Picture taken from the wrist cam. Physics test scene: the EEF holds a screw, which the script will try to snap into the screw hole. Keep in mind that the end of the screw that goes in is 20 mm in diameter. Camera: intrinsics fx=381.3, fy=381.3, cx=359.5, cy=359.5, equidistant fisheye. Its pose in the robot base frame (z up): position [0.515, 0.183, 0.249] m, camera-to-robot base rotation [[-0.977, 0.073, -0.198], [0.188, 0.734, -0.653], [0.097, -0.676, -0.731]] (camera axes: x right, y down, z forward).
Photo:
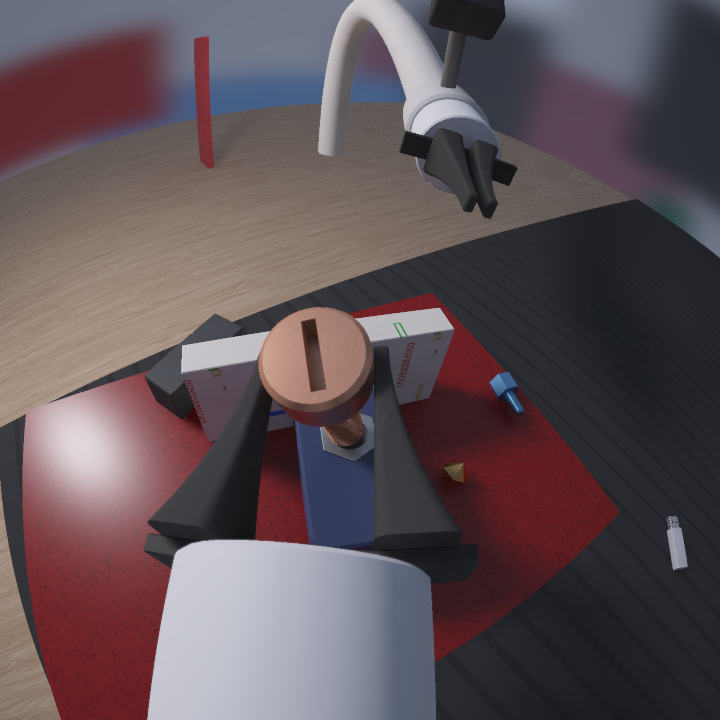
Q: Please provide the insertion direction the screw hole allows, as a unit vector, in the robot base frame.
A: [0.00, 0.00, -1.00]

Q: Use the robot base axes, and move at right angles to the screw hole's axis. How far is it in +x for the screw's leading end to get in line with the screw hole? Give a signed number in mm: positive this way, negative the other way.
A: -2

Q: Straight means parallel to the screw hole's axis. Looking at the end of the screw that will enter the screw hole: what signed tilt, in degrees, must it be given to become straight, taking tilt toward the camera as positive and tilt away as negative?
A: 18.3°

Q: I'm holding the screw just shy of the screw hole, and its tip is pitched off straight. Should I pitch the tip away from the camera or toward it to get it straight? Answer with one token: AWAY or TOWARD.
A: TOWARD

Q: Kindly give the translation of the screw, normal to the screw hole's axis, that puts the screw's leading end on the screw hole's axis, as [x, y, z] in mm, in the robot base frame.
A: [-2.1, 0.5, 0.0]

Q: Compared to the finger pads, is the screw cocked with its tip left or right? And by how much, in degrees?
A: 0.0°

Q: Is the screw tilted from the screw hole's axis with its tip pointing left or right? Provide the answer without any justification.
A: Right

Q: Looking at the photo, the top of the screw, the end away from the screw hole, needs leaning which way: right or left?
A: right

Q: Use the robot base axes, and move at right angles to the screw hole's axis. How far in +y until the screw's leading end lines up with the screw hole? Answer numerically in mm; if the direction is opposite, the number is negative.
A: 1

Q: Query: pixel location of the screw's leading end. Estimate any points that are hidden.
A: [345, 429]

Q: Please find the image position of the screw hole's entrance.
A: [349, 432]

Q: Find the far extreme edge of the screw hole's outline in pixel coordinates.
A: [351, 417]

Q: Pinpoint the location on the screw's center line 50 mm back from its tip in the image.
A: [332, 398]

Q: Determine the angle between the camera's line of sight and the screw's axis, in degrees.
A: 16.4°

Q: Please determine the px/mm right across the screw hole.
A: 1.8

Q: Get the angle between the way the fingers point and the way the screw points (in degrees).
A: 69.7°

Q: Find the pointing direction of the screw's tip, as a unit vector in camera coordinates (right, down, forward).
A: [0.08, 0.43, 0.90]

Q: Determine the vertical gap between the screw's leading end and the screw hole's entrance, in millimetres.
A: 3 mm

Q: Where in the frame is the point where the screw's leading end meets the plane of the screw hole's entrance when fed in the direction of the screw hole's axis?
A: [345, 432]

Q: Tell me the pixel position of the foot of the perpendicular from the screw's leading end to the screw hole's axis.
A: [349, 429]

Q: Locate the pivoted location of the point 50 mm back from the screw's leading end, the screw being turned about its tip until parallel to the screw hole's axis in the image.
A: [353, 369]
